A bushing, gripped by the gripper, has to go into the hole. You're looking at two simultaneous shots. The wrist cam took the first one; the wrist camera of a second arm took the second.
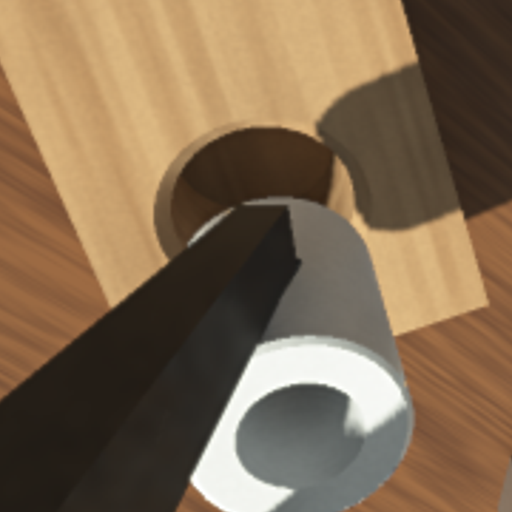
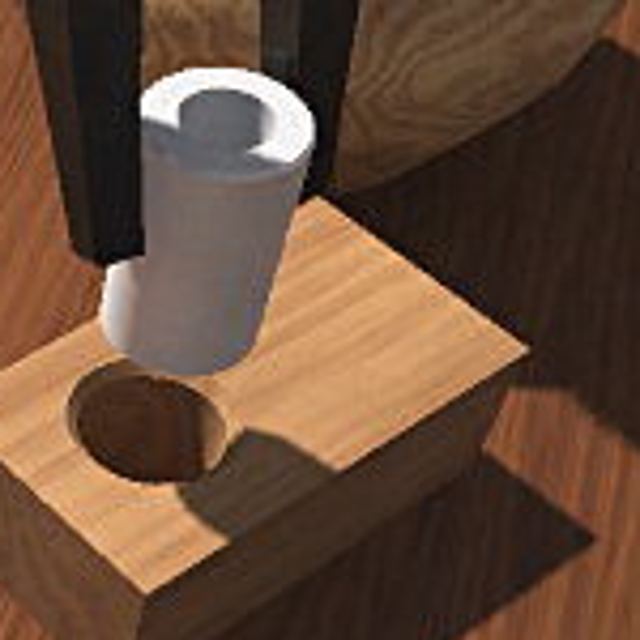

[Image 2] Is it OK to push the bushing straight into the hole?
Yes. It's lined up and straight, so guide it straight in.
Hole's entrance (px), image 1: (265,212)
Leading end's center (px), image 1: (276,282)
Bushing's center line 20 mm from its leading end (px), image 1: (291,372)
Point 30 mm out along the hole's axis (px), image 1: (284,330)
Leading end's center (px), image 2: (179,320)
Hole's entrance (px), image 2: (154,419)
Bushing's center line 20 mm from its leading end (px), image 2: (207,200)
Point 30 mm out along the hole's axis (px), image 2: (193,257)
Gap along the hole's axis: 19.0 mm
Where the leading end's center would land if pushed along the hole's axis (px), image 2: (155,419)
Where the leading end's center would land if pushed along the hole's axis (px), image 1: (265,211)
